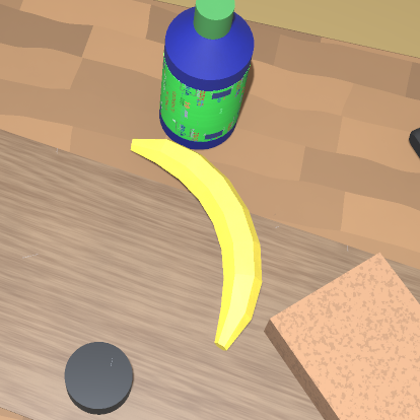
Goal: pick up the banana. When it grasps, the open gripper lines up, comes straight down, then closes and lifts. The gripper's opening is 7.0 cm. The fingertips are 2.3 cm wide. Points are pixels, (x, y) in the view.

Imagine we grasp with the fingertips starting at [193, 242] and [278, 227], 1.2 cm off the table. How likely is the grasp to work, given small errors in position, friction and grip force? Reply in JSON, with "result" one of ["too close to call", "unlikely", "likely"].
{"result": "too close to call"}
